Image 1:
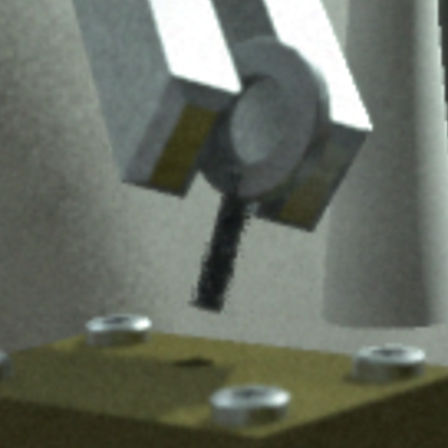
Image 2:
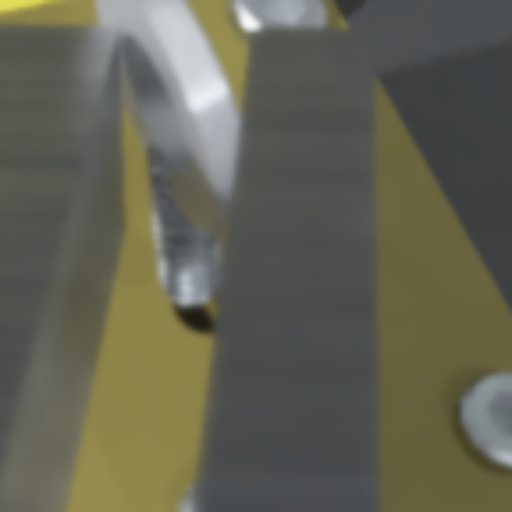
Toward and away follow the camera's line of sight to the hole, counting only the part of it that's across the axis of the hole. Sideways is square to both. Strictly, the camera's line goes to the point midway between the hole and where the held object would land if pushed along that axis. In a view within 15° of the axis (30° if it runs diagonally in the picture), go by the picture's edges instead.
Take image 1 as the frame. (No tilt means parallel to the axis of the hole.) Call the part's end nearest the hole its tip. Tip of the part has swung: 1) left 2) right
1
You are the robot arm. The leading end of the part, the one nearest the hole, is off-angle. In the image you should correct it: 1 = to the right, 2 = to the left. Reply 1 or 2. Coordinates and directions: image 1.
1
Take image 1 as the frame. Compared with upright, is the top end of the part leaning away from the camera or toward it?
away
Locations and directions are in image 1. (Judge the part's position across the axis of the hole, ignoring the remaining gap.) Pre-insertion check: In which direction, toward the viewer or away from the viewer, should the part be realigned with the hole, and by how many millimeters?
Toward the viewer, 2.0 mm
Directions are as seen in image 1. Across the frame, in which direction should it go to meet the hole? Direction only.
left
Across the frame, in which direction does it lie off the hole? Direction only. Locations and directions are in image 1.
right
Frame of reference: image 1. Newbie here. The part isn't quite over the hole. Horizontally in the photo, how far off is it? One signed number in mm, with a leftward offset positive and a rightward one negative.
-1.5 mm
